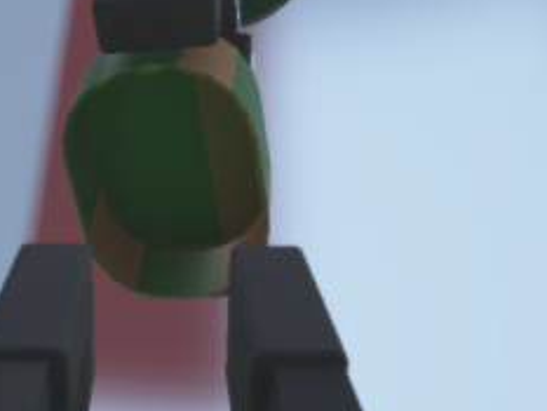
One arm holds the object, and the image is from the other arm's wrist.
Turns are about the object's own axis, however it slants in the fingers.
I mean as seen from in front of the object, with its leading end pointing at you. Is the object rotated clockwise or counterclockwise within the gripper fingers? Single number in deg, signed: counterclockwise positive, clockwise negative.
4
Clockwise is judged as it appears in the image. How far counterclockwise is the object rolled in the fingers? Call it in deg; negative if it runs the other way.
4
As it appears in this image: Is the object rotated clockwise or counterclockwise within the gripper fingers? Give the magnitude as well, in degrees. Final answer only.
4 degrees counterclockwise
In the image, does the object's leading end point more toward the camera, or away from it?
Toward
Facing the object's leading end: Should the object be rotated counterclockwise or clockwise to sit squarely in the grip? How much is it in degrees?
4 degrees clockwise
